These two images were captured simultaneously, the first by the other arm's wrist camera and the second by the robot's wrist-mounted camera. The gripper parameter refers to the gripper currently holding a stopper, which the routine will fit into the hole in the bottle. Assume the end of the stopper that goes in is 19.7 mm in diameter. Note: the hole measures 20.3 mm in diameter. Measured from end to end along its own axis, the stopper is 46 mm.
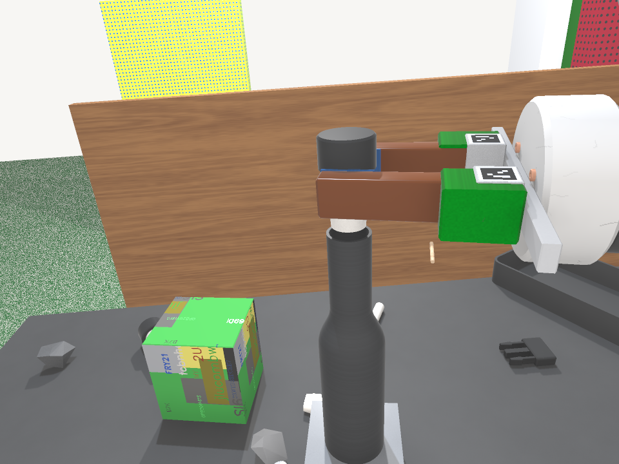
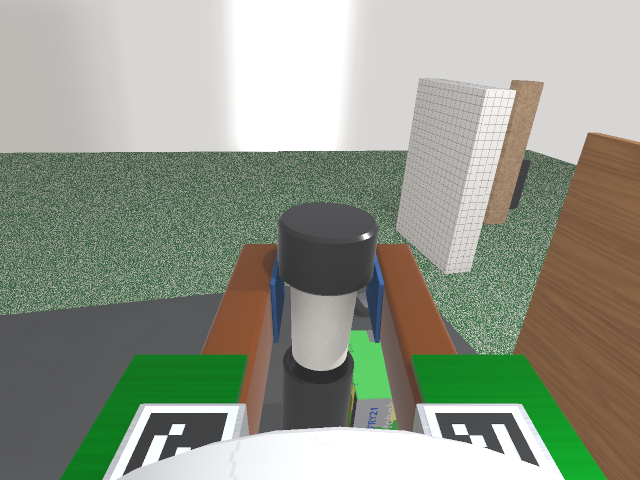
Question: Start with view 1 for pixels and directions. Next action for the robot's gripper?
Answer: It's lined up and straight, so slide it straight in.
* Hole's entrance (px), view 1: [348, 231]
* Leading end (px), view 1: [348, 224]
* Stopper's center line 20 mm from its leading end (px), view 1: [347, 187]
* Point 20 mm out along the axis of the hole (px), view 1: [347, 194]
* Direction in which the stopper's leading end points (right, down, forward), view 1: [0.06, 0.90, 0.43]
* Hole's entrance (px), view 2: [318, 360]
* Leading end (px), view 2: [319, 351]
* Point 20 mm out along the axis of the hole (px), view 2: [322, 310]
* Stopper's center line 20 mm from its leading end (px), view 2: [323, 299]
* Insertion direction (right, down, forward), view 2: [-0.06, 0.90, 0.43]
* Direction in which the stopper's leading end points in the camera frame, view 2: [-0.06, 0.90, 0.43]
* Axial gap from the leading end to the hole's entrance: 4.0 mm
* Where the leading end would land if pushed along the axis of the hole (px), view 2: [318, 360]
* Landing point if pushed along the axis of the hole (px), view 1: [348, 231]
